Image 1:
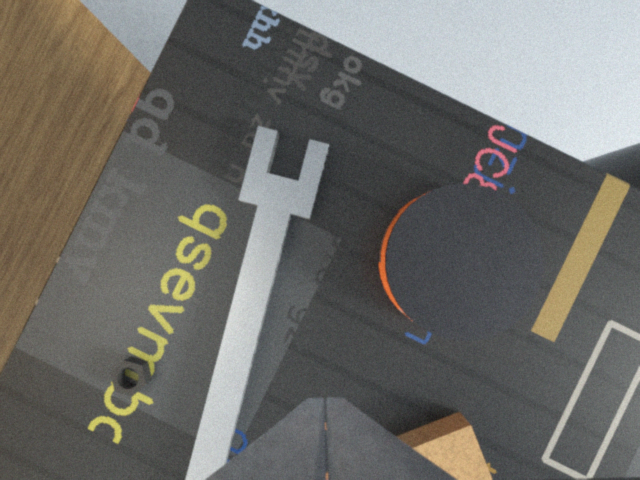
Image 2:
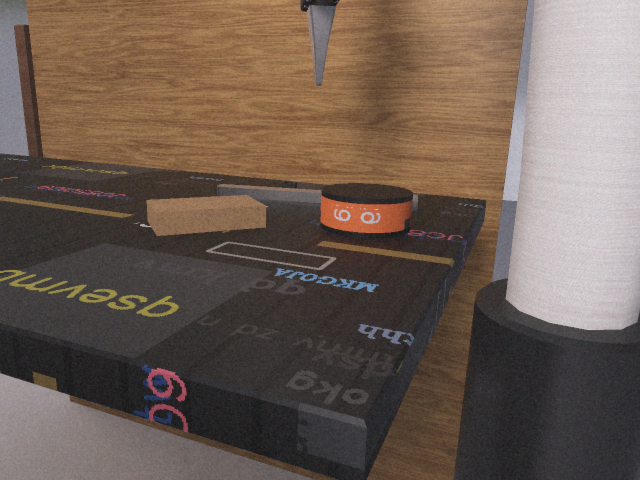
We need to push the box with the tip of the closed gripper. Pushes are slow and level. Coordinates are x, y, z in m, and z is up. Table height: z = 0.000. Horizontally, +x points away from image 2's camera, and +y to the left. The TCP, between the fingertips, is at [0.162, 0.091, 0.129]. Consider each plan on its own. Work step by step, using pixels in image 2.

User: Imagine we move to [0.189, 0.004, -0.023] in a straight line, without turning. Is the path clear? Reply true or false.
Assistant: Path of the gripper's tip: [318, 85] to [390, 226]
Height above the table: 0.129 m to -0.023 m
After 0.137 m, a finger hits the wrench at [376, 196].
Answer: false

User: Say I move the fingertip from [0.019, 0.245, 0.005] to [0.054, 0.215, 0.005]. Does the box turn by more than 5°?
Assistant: Center of mass: [205, 213]
Path: [123, 233] to [173, 224]
Looking along the push, its line passes 0.001 m left of the center of mass.
That leaves almost no lever to turn it.
Answer: No.

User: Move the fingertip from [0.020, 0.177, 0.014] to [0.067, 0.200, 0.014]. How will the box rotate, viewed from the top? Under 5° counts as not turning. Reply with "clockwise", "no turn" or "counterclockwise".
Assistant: Center of mass: [205, 213]
Path: [208, 225] to [193, 212]
Looking along the push, its line passes 0.013 m left of the center of mass.
Pushing on the left turns it clockwise.
Answer: clockwise

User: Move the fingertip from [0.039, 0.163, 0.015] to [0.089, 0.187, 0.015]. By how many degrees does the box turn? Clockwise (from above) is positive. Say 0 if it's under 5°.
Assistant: Center of mass: [205, 213]
Path: [229, 219] to [213, 206]
Looking along the push, its line passes 0.009 m right of the center of mass.
Pushing on the right turns it counterclockwise.
Answer: -26

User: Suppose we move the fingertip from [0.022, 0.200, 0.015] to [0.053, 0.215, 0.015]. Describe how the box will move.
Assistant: Center of mass: [205, 213]
Path: [180, 223] to [172, 214]
Looking along the push, its line passes 0.032 m left of the center of mass.
Pushing on the left turns it clockwise.
Answer: It slides, and turns clockwise by about 20° (seen from above).
